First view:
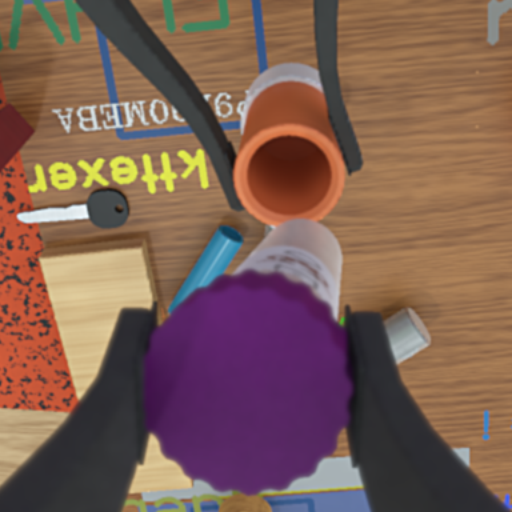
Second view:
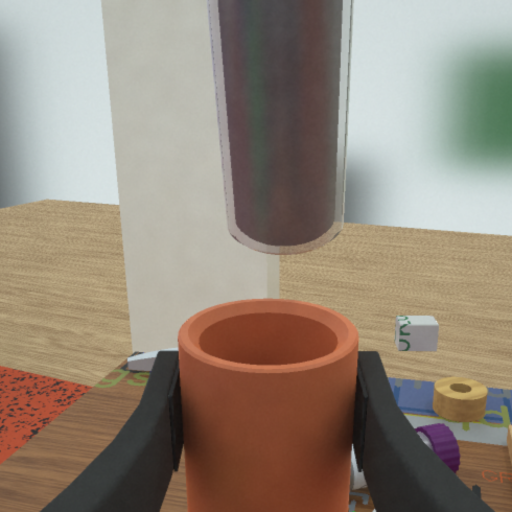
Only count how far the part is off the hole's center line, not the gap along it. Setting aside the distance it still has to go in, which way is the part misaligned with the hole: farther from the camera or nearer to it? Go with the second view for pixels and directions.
Farther
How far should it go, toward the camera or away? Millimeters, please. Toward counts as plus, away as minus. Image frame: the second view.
+16.6 mm
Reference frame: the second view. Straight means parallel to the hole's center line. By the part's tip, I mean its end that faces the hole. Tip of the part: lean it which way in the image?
Left
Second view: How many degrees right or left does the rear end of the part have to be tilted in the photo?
2° right.
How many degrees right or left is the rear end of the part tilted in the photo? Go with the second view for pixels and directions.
2° left.
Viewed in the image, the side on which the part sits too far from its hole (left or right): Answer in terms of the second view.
Right
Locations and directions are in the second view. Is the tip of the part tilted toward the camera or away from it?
away
